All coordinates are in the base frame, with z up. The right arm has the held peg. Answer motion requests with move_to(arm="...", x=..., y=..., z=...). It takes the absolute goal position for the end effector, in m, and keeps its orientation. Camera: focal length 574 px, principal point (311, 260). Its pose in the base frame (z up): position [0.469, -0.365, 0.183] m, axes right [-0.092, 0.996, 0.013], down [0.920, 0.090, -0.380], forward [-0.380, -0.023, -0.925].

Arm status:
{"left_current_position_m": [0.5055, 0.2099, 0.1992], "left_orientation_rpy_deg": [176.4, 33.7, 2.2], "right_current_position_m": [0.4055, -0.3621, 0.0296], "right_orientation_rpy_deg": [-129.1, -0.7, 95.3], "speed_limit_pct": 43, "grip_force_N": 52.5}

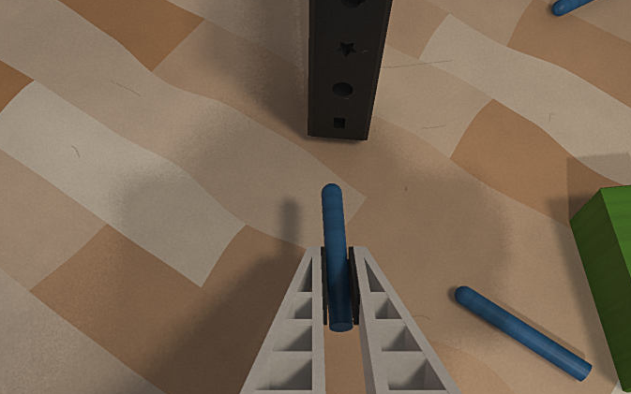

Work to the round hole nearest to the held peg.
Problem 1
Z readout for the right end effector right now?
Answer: 0.0296
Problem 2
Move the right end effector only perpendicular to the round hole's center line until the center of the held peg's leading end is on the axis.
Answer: move_to(arm="right", x=0.4055, y=-0.3612, z=0.0349)
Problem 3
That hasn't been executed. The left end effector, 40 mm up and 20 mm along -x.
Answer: move_to(arm="left", x=0.4855, y=0.2099, z=0.2392)
